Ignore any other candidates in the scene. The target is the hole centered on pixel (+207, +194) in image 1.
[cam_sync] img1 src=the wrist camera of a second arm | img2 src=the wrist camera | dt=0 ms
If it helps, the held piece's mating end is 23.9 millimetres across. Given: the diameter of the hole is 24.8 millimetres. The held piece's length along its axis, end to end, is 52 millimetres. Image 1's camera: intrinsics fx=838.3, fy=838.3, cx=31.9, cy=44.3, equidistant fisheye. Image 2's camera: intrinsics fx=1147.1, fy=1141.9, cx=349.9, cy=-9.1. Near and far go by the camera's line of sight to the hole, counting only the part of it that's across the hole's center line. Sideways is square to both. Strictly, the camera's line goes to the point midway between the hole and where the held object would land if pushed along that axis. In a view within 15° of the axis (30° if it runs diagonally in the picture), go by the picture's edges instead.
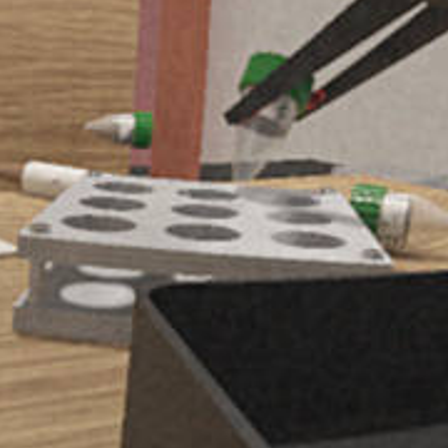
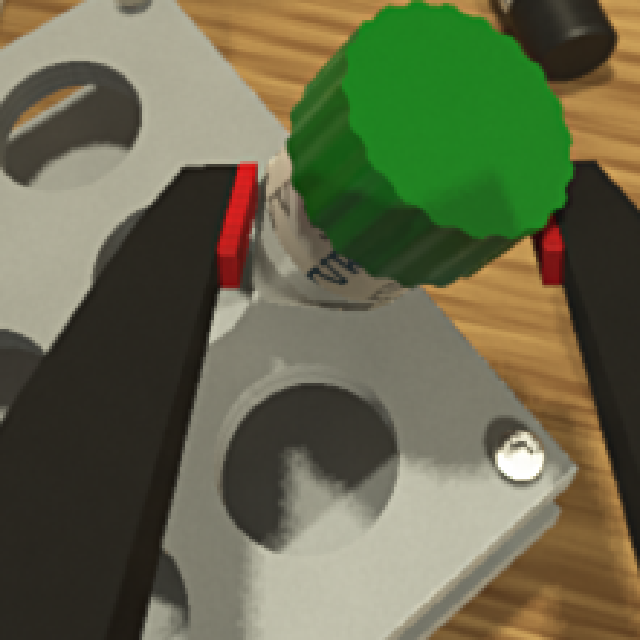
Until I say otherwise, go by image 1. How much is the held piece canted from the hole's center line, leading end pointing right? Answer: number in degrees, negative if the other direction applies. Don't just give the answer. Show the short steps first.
Leading end at [239, 180]
30 mm back along its center line: [265, 115]
If it were straight, that would be at [245, 106]
The difference has a component of 21.6 px right
At about 2.44 px/mm, that's 21.6 / 2.44 = 8.9 mm
Its tail end leans asin(8.9 / 30) = 17° that way, so its leading end points left
So: -17
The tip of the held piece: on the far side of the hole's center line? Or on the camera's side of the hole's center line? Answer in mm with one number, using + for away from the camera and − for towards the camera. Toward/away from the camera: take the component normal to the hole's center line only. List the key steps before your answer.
Image 1: leading end at [239, 180], hole at [207, 194]
Image 2: leading end at [271, 282], hole at [174, 273]
Let g be the gap along the axis, d the offset away from image 1's camera, and s the offset to the right in image 1
s ≈ 12.1 mm
In image 1 it looks 6.5 mm out along the axis: 0.98 g + 0.18 d = 6.5
In image 2 it looks 12.0 mm across the axis (right is positive): 0.98 d + 0.2 s = 12.0
Solving: g = 4.8 mm, d = 9.8 mm
So: 9.8
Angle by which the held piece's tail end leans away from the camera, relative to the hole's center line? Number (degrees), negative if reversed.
25
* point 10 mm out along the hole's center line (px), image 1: [209, 169]
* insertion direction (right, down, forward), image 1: [-0.06, 1.00, 0.02]
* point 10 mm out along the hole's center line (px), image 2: [162, 243]
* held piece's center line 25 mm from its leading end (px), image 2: [352, 210]
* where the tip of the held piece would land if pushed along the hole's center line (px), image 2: [275, 295]
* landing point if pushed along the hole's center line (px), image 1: [238, 192]
